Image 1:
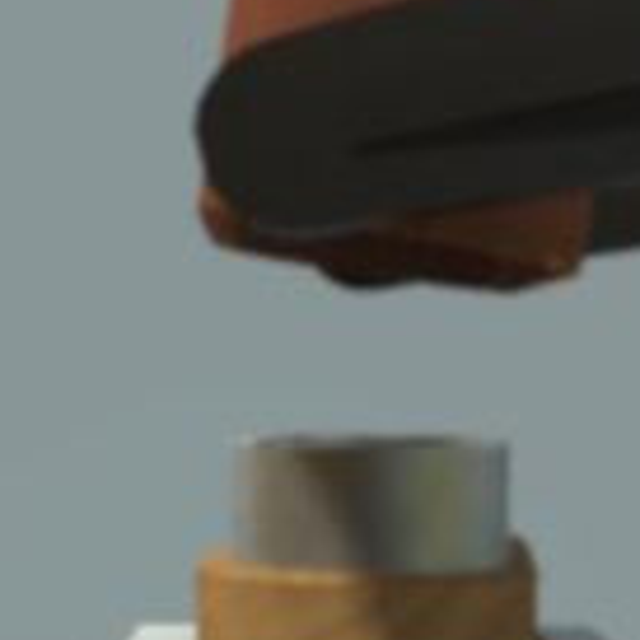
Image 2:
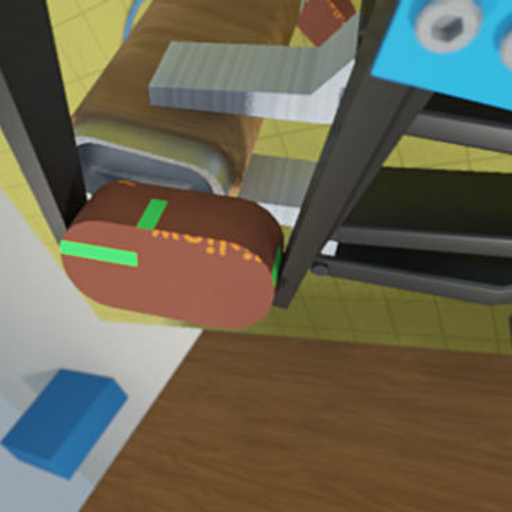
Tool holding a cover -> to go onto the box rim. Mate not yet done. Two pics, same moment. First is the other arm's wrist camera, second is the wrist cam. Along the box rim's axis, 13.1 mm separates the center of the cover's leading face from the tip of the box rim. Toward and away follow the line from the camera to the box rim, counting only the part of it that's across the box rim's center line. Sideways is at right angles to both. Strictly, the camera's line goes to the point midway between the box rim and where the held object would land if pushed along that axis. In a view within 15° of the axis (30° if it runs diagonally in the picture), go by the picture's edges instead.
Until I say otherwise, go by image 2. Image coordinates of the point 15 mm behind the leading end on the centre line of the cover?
[166, 273]

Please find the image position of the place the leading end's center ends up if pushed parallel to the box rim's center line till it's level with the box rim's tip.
[198, 197]

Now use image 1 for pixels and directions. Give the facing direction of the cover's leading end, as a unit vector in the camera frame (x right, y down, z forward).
[-0.15, 0.96, 0.23]

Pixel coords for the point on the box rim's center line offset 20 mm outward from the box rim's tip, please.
[381, 186]

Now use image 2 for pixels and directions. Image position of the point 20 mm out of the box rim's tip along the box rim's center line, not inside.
[113, 238]

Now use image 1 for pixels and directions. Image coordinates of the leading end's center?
[376, 257]

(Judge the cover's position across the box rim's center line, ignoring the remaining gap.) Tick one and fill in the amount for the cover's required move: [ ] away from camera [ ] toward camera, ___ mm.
Away from camera, 15.0 mm

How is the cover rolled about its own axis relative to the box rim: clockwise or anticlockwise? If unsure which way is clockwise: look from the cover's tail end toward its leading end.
Anticlockwise

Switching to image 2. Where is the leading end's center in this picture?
[184, 233]

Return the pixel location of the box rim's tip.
[141, 184]

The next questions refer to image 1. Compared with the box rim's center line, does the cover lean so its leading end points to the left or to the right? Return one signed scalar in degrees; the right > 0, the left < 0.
-8

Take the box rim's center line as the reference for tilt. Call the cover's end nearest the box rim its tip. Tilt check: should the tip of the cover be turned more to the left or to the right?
right

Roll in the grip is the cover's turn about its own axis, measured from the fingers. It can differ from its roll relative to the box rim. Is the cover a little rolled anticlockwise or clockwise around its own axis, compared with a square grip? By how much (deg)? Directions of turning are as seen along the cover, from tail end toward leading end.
Anticlockwise, 7°

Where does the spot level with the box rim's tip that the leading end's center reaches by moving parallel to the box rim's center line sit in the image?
[374, 444]

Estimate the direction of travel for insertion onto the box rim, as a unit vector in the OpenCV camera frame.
[-0.01, 0.98, 0.21]

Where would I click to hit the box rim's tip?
[379, 440]

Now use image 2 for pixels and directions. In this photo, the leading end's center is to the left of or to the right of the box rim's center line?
Right

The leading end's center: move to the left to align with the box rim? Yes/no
Yes
